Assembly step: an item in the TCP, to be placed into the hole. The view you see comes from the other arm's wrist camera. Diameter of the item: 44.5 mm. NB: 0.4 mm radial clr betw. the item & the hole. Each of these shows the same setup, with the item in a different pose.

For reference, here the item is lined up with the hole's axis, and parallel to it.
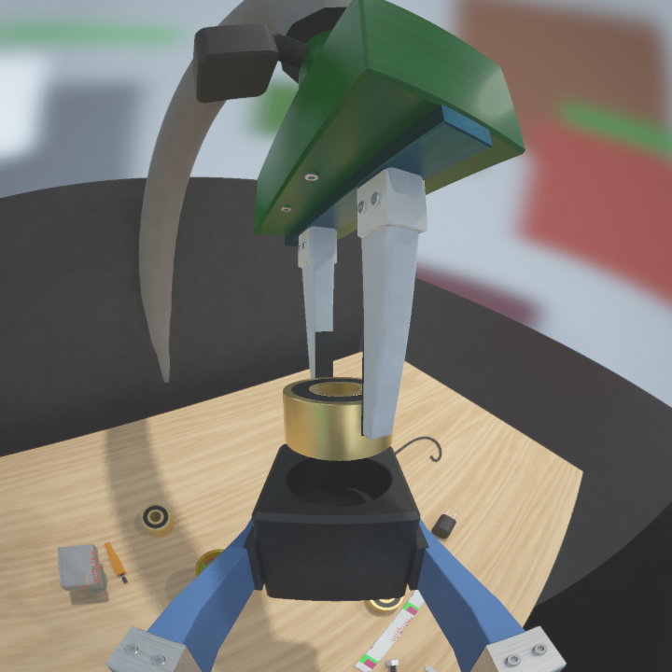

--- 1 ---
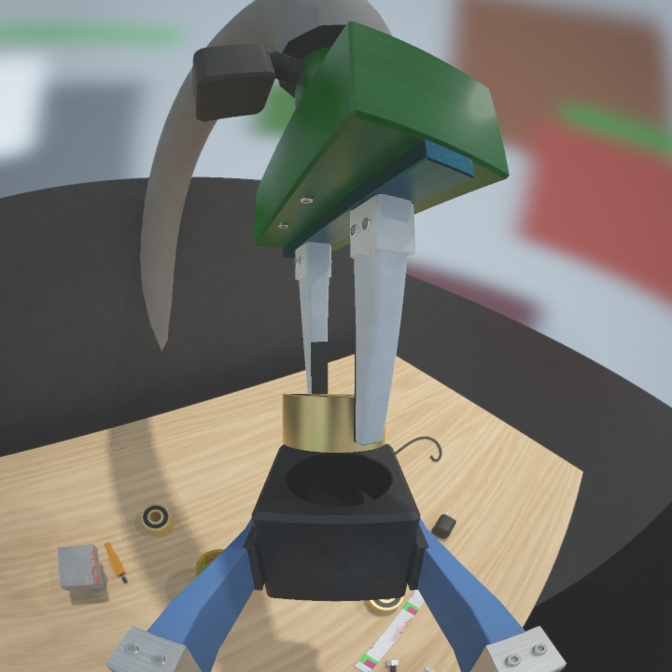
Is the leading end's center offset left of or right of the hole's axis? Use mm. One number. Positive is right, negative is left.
-2.2
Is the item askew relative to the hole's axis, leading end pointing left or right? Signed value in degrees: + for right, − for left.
-1
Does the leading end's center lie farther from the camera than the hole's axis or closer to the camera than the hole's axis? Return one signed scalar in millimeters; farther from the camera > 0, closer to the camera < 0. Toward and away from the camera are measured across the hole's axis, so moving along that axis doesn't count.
5.1

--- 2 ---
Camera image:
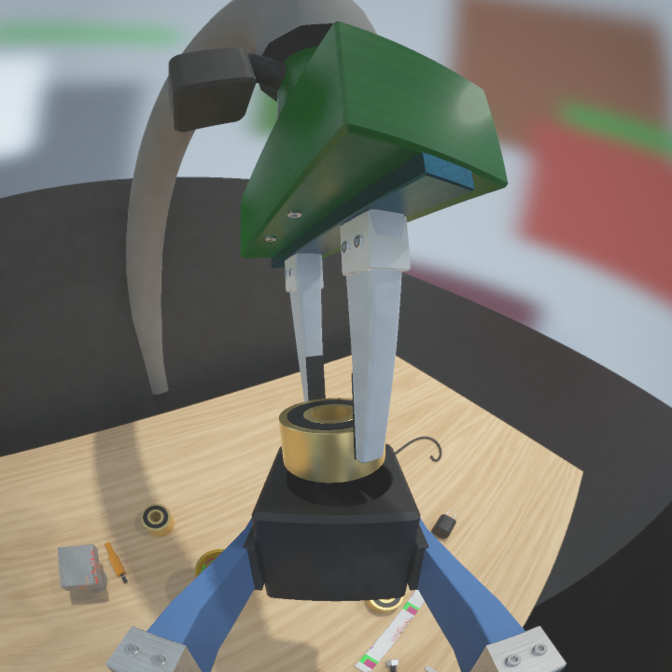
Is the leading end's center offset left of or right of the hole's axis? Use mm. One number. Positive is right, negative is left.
-2.0
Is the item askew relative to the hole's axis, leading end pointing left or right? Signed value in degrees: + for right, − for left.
3
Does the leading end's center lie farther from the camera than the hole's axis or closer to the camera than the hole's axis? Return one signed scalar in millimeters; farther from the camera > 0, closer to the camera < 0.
4.7

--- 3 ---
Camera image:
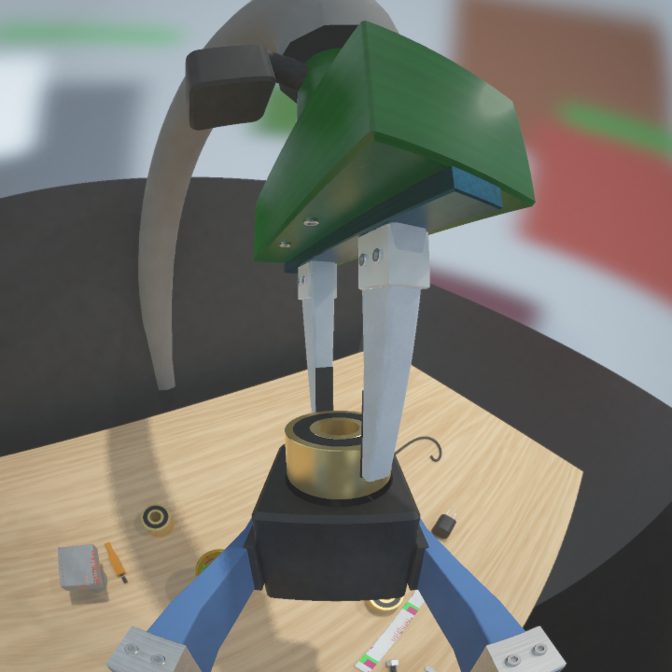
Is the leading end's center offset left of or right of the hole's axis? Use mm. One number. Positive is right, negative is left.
0.1
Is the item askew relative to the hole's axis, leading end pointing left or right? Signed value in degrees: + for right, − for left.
0
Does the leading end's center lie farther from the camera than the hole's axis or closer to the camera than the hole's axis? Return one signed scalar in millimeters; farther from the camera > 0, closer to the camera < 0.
0.0

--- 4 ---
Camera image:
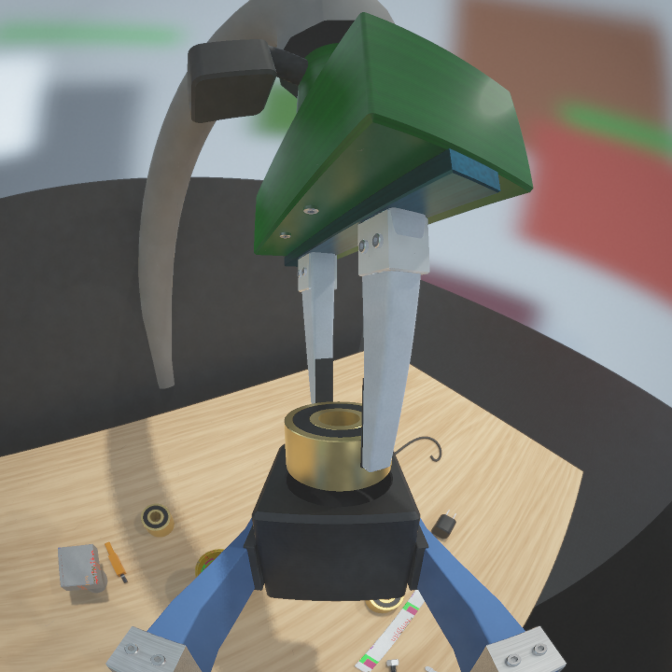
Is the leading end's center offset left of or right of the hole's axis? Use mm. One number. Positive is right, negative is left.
0.0
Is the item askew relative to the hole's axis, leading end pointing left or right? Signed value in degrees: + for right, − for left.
0
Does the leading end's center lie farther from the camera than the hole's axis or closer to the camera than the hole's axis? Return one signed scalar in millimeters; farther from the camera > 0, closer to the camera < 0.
0.2
